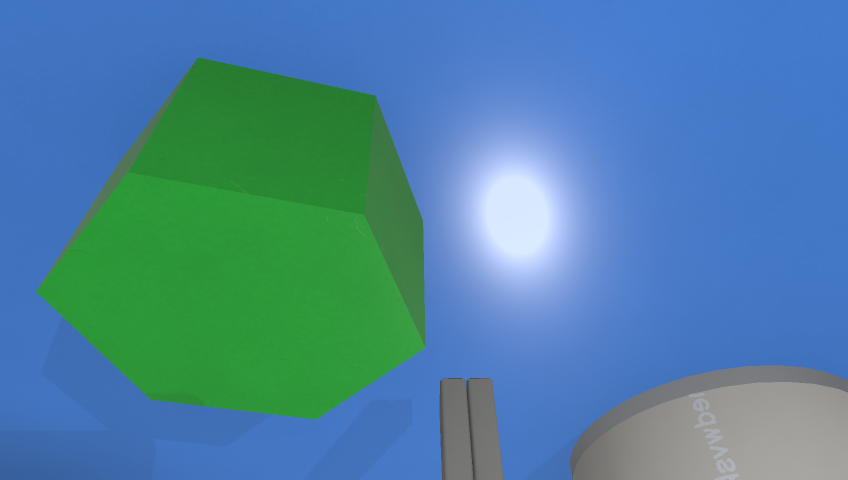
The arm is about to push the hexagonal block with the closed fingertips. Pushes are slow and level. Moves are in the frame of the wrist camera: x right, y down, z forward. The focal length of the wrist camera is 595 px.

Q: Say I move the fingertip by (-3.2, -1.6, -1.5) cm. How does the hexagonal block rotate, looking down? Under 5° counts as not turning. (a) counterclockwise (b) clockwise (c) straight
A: b
